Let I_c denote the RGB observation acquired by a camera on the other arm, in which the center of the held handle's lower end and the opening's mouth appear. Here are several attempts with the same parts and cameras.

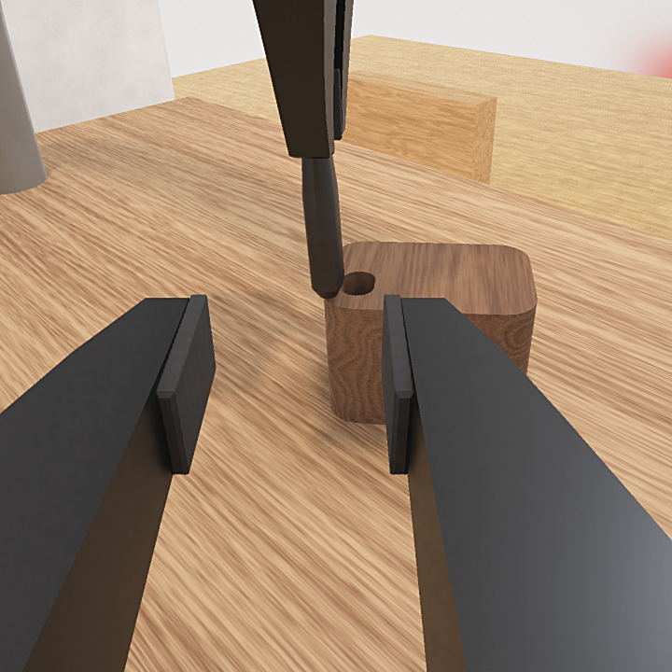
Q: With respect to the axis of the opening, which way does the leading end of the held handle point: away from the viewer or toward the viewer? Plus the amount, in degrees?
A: 4° toward
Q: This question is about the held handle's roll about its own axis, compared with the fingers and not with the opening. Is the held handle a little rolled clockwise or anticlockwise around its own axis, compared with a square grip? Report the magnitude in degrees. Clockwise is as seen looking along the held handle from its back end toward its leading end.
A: 0°
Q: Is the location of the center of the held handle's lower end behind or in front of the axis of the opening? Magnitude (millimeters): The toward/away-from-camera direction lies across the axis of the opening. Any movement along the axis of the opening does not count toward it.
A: 8.4 mm in front
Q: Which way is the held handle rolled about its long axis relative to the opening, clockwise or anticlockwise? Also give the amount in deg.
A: 2° clockwise
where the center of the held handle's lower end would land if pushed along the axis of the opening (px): (329,296)

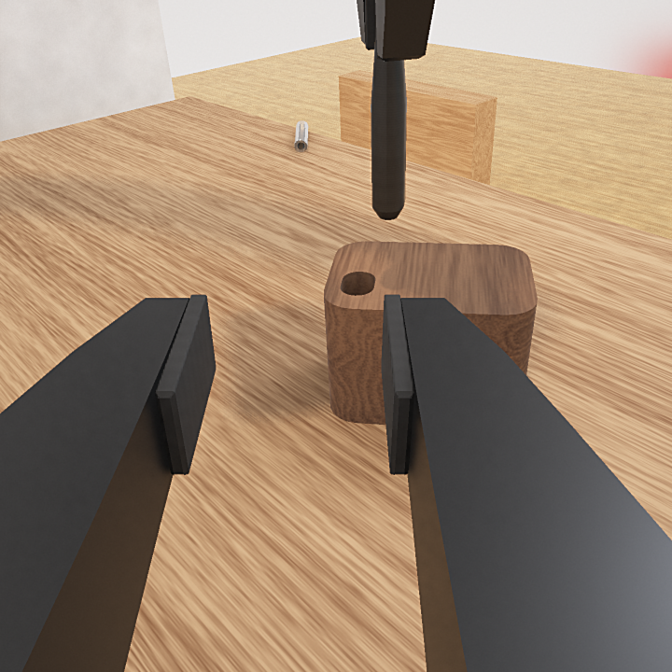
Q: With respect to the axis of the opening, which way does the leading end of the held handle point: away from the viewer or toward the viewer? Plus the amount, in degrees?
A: 0°
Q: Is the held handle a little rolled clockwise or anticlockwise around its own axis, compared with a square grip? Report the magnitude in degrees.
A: 19° clockwise
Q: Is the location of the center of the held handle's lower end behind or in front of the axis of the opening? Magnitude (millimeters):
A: 2.0 mm in front
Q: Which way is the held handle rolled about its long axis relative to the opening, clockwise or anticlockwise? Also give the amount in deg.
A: 0°
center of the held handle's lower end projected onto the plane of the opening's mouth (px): (388,285)

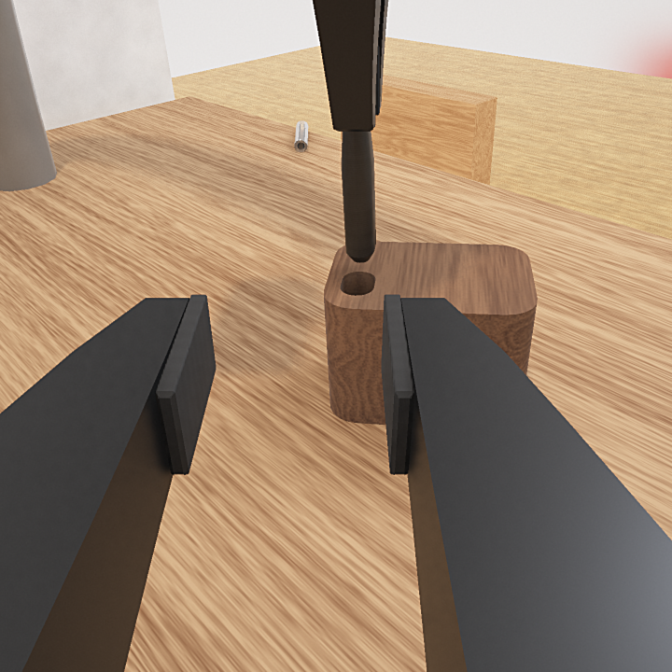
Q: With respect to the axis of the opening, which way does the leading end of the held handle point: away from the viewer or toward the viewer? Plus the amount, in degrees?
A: 4° away
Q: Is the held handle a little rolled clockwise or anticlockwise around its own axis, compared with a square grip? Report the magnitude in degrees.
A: 0°
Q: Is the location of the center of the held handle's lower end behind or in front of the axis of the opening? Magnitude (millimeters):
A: 10.6 mm behind
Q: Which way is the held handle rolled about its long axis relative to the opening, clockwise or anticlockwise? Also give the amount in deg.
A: 0°
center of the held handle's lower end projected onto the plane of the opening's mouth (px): (361,268)
